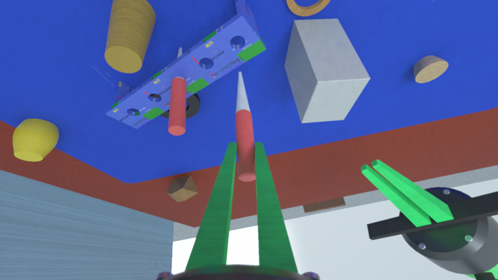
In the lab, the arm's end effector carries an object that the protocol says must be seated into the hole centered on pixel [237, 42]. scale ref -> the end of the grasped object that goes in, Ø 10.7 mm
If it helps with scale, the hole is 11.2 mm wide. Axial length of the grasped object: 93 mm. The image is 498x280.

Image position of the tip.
(240, 72)
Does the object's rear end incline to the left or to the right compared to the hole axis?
left
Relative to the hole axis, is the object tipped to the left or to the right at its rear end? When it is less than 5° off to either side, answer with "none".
none
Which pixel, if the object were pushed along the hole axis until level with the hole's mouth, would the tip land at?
(239, 71)
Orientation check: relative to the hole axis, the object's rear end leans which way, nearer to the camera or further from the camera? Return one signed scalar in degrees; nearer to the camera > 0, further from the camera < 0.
1
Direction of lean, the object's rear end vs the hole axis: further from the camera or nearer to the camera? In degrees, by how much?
1° nearer
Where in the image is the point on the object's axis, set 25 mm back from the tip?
(241, 95)
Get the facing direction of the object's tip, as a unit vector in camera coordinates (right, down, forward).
[-0.07, -0.84, 0.53]
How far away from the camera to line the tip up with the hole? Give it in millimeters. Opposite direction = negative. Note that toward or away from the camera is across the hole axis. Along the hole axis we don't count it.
-27
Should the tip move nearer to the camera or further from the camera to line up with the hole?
nearer
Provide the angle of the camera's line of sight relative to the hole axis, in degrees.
36
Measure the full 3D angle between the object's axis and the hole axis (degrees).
3
